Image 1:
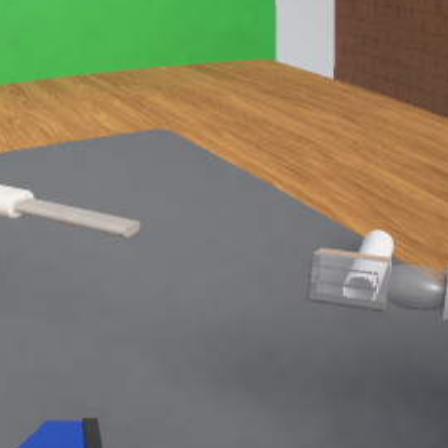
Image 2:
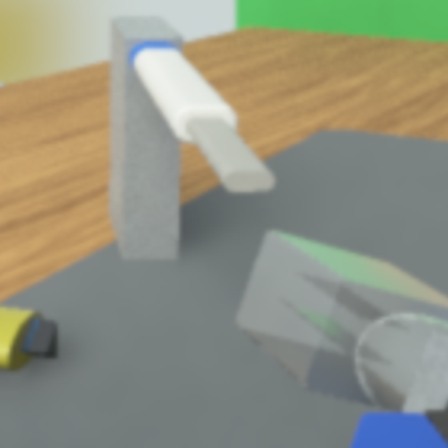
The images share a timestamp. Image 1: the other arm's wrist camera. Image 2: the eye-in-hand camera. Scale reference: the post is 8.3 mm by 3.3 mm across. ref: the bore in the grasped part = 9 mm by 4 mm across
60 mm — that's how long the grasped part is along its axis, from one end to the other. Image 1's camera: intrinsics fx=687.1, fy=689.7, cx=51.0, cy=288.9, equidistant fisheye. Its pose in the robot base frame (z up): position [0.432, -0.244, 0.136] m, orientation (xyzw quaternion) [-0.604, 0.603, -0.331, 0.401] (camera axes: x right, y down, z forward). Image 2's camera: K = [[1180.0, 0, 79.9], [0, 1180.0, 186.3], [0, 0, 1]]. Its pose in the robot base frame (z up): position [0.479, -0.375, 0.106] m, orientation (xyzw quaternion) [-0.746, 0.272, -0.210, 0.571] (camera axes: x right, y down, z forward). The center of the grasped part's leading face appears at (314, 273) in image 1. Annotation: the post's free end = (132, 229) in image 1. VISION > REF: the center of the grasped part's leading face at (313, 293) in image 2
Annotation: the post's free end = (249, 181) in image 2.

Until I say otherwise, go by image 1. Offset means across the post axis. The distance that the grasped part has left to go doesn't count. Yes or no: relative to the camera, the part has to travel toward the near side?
No
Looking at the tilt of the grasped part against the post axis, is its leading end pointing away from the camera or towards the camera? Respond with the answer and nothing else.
Towards
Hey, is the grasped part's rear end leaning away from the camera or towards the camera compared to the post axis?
Away
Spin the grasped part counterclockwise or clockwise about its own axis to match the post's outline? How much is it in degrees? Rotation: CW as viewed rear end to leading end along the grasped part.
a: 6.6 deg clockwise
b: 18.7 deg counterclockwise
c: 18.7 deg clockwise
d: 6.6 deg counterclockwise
b
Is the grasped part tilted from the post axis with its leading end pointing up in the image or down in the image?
Down
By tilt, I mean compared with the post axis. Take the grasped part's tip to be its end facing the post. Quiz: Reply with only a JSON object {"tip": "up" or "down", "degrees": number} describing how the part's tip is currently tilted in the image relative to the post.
{"tip": "down", "degrees": 6.4}
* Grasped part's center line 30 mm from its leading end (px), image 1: (431, 289)
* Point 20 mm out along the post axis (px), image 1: (191, 243)
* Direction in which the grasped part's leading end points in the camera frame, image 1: [-0.86, -0.13, 0.49]
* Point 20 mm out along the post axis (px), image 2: (276, 216)
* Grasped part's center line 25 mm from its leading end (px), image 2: (426, 375)
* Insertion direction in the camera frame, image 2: [-0.06, -0.26, 0.96]
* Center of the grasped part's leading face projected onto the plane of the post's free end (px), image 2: (224, 169)
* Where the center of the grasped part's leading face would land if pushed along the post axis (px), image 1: (123, 227)
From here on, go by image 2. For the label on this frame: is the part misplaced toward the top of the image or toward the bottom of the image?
Top
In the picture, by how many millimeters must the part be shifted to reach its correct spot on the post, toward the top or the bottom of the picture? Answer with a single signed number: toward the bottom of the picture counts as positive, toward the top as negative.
+2 mm
